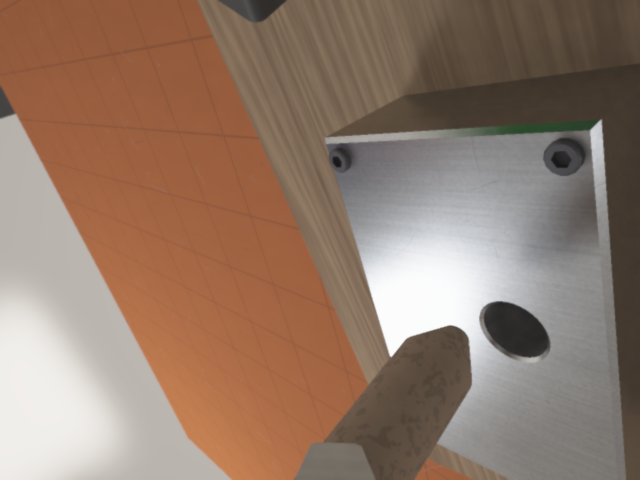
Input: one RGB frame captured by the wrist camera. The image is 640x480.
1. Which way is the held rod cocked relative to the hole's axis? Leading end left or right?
Left

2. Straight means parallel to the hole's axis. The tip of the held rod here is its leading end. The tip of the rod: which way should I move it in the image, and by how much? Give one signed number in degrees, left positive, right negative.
-5°

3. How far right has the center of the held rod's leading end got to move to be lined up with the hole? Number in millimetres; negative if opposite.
8.3

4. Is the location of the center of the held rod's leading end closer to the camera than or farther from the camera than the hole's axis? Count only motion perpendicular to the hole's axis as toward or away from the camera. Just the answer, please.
Closer

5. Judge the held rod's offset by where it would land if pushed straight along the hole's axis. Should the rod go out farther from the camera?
Yes
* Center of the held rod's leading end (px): (456, 335)
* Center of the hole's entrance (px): (512, 332)
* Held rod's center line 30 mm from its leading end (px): (377, 448)
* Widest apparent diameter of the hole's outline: 73 px
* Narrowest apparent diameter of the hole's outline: 45 px
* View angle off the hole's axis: 48 degrees

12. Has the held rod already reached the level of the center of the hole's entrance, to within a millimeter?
No
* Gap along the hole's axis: 16.7 mm
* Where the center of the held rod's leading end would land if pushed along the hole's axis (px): (495, 292)
